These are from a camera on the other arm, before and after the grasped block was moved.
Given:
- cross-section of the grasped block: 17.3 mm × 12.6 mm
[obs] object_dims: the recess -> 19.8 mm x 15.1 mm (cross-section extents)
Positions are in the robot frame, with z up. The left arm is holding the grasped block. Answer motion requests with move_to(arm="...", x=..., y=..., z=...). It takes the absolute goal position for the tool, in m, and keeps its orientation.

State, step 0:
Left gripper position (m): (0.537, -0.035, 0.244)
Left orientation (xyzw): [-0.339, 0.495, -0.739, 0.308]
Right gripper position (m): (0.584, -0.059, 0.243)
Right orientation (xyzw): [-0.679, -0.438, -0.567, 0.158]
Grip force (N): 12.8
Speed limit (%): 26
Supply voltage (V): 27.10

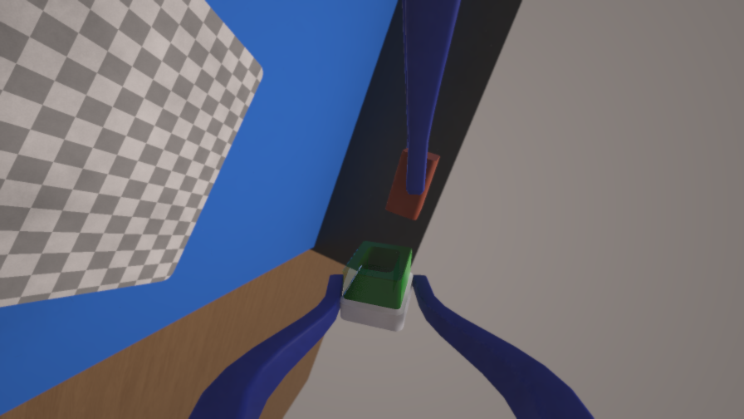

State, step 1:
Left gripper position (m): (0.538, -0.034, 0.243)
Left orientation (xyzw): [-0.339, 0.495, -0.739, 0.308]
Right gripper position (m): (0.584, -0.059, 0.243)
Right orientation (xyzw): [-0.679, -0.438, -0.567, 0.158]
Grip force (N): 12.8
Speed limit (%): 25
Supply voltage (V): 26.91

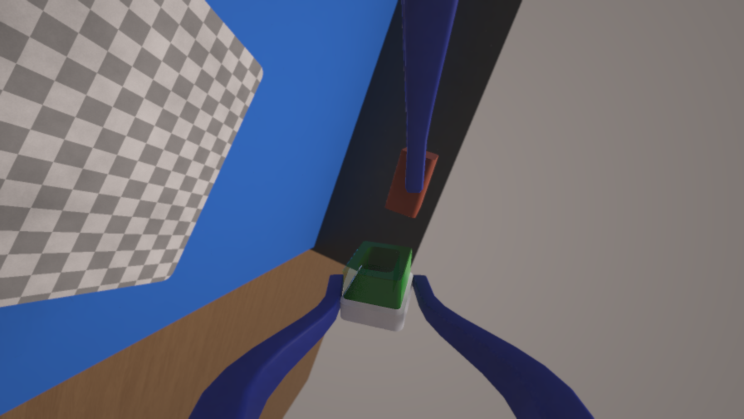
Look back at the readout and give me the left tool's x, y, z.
(0.538, -0.034, 0.243)

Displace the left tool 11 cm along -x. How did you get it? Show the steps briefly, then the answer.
Now at (0.538, -0.034, 0.243)
Move by (-0.110, 0.000, 0.000)
x: 0.538 - 0.110 = 0.428
y: -0.034 + 0.000 = -0.034
z: 0.243 + 0.000 = 0.243
=> move_to(arm="left", x=0.428, y=-0.034, z=0.243)
